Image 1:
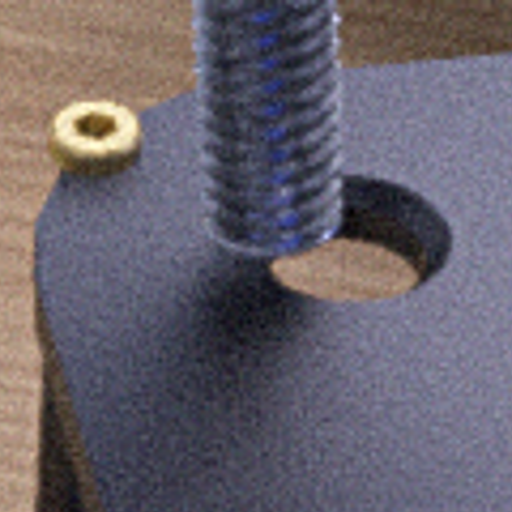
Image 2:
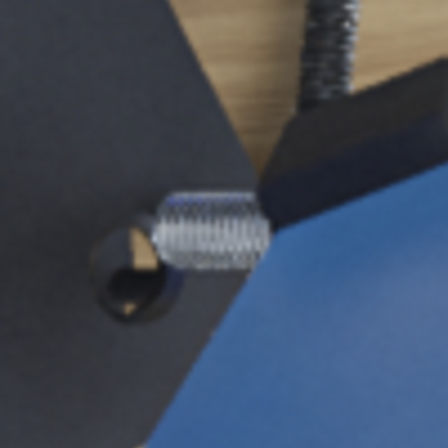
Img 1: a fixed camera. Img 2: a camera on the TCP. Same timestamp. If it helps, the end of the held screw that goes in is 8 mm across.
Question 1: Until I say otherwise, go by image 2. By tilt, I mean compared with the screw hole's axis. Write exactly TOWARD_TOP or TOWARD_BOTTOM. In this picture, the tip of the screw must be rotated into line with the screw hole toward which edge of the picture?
TOWARD_BOTTOM

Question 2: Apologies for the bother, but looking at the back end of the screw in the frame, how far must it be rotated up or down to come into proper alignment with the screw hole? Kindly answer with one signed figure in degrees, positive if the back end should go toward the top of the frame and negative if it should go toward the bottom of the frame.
+4°

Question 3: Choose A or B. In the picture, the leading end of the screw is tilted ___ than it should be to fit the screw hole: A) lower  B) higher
B

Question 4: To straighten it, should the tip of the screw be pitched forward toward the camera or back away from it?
The tip should be pitched back away from the camera.

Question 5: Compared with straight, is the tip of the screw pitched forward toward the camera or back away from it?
The tip is pitched forward toward the camera.

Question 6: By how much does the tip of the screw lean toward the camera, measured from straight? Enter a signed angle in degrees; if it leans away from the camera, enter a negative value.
7°

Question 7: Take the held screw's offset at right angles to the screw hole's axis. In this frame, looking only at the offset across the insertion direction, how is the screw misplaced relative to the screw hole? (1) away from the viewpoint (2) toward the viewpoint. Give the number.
1

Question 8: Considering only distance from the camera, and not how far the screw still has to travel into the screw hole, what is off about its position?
It is too far from the camera

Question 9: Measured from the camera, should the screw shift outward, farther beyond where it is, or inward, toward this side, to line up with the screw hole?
Inward

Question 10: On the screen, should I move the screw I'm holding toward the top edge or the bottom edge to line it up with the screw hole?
bottom

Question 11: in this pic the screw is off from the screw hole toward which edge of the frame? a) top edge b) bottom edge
a
